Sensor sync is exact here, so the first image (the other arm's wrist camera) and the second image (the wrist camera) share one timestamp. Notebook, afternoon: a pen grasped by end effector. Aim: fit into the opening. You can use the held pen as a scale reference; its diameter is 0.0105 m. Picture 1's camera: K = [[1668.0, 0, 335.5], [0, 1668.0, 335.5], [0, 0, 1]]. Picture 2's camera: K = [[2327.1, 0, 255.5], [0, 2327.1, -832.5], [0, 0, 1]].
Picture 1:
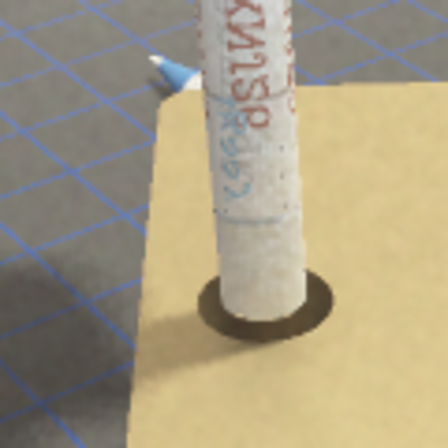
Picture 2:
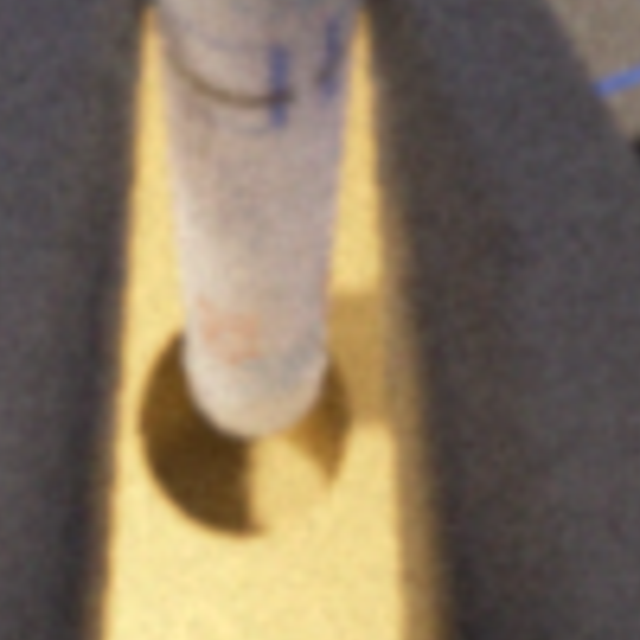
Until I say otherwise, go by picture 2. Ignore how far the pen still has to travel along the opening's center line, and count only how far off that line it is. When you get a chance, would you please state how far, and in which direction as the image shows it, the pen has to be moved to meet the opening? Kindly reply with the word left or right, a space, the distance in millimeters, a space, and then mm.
left 1.1 mm

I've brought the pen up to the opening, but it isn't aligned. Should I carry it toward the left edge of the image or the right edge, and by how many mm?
The left edge, 1.1 mm

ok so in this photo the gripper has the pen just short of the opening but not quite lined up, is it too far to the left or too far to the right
too far to the right

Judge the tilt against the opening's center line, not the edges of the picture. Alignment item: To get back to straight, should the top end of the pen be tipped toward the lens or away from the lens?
The top end should be tipped 5.3° away from the lens.

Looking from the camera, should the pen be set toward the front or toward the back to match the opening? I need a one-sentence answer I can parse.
It should be set toward the front.
